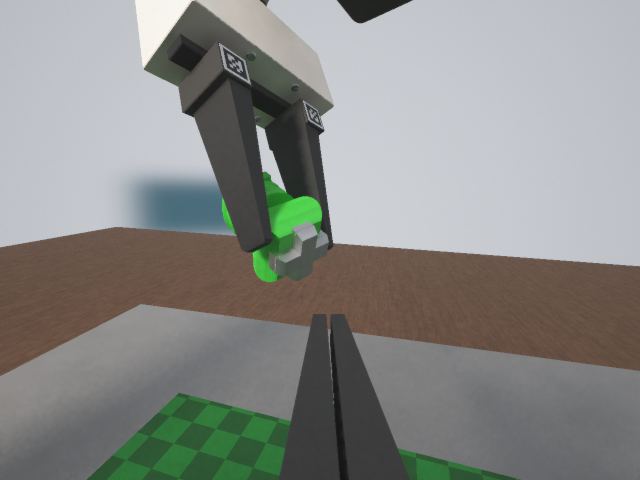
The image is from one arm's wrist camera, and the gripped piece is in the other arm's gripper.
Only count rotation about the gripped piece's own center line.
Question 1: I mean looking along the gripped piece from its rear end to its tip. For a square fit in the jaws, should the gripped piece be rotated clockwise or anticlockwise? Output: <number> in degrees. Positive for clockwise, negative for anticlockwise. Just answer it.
-30
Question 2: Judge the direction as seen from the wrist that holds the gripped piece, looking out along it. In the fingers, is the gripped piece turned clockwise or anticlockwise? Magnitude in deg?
Clockwise, 30°
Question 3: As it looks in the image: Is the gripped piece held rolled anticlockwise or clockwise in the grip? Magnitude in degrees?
Anticlockwise, 30°
